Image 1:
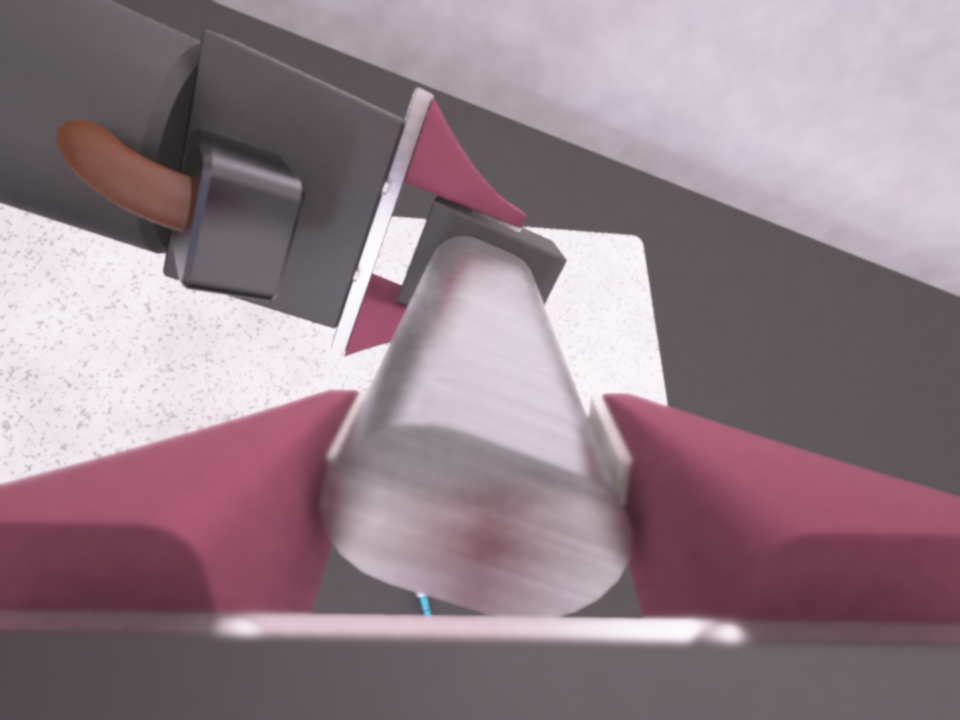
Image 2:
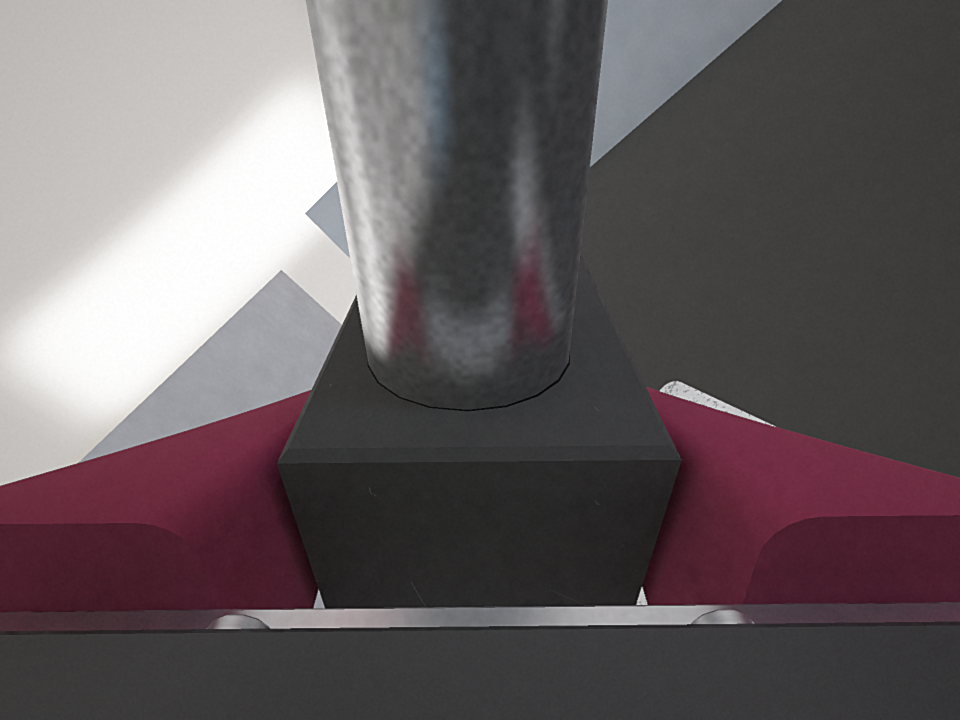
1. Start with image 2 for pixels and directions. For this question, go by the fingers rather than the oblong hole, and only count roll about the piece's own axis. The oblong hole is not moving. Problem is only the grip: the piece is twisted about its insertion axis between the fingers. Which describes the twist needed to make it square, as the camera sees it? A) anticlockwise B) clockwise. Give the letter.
A

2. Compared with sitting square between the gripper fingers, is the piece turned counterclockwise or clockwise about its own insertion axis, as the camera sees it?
Clockwise

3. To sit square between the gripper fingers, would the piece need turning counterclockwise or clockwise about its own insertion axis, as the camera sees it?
Counterclockwise
